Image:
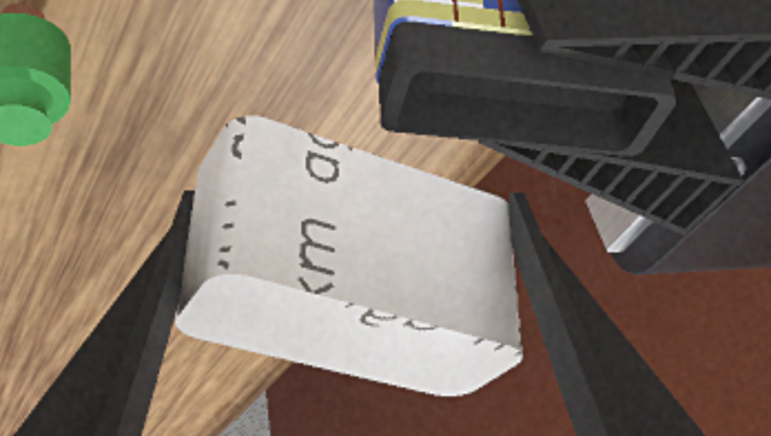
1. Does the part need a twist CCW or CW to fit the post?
It needs a 17° twist CCW.
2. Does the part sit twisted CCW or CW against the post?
It sits twisted 17° CW.
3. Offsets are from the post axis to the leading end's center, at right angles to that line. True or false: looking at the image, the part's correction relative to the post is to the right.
True
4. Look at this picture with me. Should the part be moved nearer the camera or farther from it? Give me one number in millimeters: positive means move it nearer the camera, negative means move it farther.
+8 mm
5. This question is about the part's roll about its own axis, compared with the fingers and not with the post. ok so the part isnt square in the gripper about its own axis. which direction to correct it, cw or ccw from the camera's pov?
ccw
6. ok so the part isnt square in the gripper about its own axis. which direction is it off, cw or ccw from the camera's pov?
cw
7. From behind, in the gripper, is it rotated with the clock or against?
with
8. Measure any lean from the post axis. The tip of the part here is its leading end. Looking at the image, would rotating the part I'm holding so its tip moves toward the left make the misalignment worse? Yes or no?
No
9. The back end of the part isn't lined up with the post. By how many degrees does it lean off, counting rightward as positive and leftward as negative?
-2°
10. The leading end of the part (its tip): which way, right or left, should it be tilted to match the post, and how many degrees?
Left, 2°
